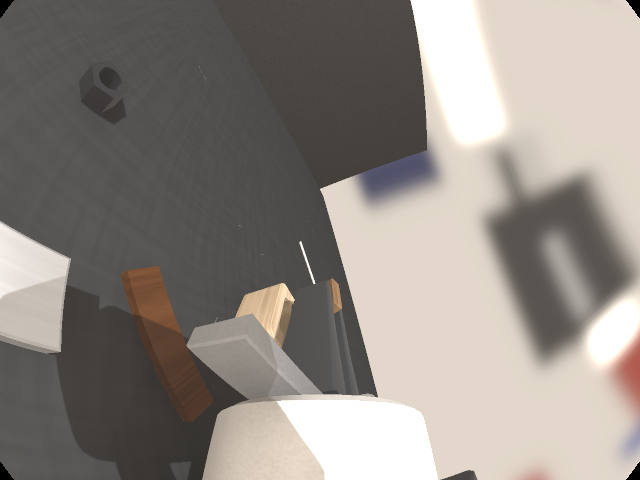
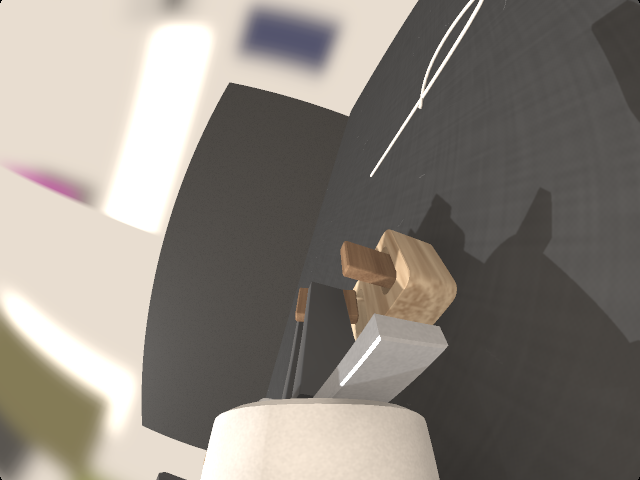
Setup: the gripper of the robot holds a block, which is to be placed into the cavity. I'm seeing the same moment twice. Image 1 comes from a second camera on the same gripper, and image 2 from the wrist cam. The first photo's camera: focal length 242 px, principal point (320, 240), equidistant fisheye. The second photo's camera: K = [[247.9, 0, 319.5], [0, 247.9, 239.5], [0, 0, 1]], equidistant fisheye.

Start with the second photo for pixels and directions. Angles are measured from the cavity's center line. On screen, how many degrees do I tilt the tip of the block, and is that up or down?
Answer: 12°, down
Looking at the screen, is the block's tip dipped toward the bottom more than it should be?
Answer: No
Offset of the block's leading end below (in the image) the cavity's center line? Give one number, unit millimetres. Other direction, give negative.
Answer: -1.8
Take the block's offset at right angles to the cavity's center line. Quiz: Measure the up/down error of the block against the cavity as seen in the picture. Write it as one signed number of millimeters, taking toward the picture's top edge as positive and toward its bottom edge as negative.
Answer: +1.8 mm
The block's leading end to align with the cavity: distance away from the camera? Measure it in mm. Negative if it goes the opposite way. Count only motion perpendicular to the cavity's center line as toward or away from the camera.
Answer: 1.4
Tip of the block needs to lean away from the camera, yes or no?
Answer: Yes
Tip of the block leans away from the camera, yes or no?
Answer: No
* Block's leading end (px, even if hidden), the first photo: (293, 319)
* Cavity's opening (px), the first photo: (287, 318)
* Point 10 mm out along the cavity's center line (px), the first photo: (305, 313)
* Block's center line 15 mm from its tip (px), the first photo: (316, 305)
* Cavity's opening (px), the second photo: (359, 310)
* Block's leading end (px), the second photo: (356, 306)
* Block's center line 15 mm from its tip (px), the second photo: (325, 305)
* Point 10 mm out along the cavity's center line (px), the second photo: (340, 306)
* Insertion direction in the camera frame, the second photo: [0.94, 0.29, 0.15]
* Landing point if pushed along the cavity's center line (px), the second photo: (361, 307)
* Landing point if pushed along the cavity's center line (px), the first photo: (289, 320)
